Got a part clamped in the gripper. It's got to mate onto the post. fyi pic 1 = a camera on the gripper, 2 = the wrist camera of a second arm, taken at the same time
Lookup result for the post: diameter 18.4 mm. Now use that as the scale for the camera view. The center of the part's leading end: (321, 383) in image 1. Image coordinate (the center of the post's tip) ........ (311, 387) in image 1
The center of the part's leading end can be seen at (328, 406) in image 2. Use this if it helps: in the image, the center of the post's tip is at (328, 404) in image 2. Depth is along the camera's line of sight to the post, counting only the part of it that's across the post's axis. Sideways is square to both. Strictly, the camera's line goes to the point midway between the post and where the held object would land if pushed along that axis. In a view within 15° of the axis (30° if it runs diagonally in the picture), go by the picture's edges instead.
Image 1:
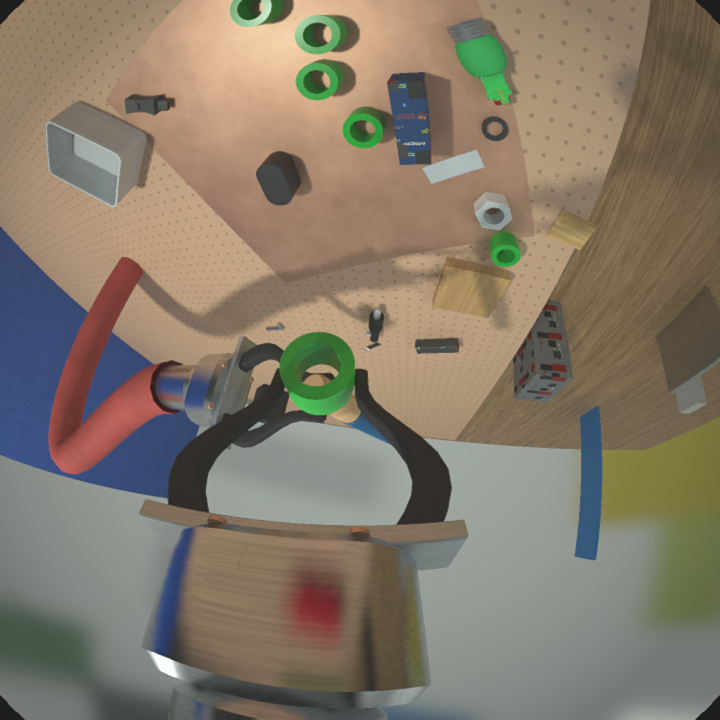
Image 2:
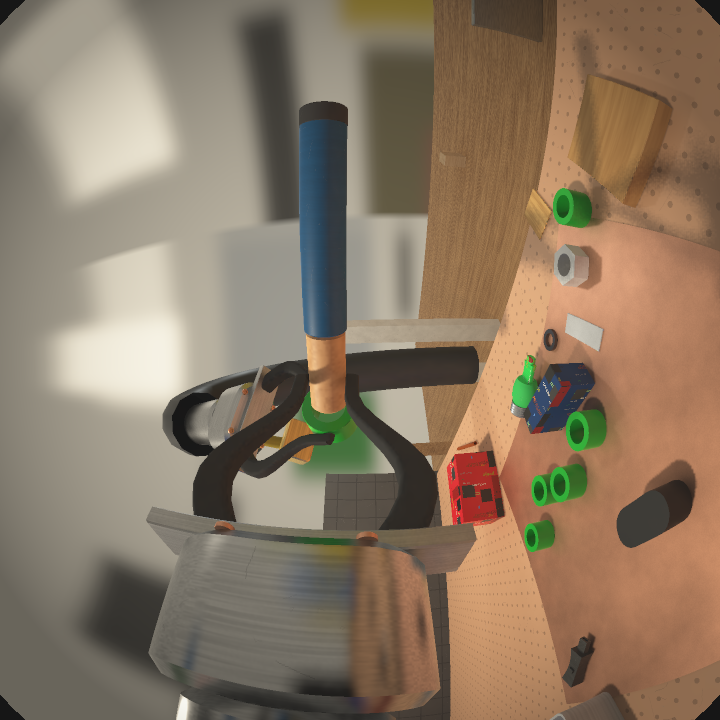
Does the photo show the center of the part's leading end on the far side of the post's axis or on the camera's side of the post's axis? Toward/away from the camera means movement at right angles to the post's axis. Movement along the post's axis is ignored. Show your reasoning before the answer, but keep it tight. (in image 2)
Leading end at (328, 406), post at (328, 404)
Gap along the axis ≈ 12.6 mm
Pushed straight on, it lands at (327, 388)
Its miss has a component of 16.5 px away from the camera
Scale that way ≈ 0.99 px/mm
Offset = 16.5 / 0.99 = 16.7 mm
Final answer: Far side
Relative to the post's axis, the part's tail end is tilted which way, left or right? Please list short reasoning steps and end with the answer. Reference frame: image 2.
Leading end at (328, 406)
20 mm back along its center line: (333, 418)
If it were straight, that would be at (329, 432)
The difference has a component of 4.6 px right
At about 1.56 px/mm, that's 4.6 / 1.56 = 2.9 mm
Its tail end leans asin(2.9 / 20) = 8° that way, so its leading end points left
Final answer: Right
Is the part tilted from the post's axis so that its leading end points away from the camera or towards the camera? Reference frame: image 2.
Towards
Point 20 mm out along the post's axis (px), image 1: (288, 373)
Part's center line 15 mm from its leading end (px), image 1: (318, 370)
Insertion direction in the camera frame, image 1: [0.49, 0.42, 0.77]
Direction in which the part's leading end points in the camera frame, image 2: [-0.08, -0.54, -0.84]
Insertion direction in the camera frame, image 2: [0.01, -0.90, -0.44]
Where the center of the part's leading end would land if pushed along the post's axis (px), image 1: (335, 392)
